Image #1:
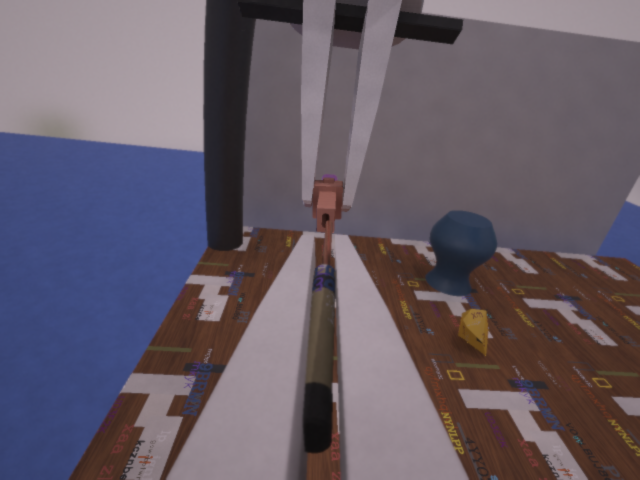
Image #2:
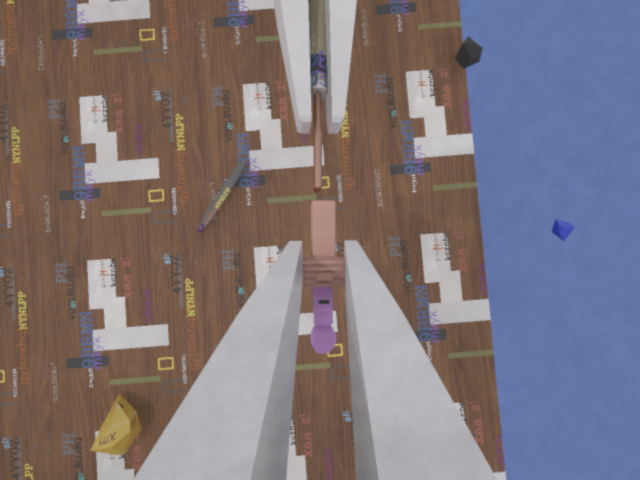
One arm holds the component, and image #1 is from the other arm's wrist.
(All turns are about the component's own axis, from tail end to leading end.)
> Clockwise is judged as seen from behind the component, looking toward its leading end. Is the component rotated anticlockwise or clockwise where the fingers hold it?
clockwise
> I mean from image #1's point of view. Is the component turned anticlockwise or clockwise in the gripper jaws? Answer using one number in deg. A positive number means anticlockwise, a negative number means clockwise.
5
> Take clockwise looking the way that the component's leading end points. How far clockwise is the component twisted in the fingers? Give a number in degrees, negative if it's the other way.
5
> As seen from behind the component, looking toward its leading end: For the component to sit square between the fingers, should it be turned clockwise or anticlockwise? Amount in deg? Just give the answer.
anticlockwise, 5°
